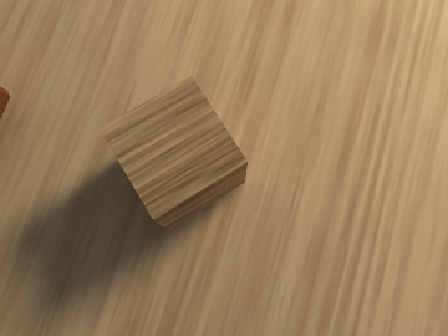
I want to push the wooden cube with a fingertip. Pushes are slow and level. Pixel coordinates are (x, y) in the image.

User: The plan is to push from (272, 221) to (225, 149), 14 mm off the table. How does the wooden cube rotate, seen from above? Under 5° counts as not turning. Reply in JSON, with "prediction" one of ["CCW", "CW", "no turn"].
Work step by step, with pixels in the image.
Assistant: In the image, it goes mostly up.
The center of mass is at (179, 158). Projected to the push's height, it's at (181, 163).
The push's line passes right of the center of mass.
Pushing up, right of the center of mass, turns it counterclockwise.
Answer: {"prediction": "CCW"}
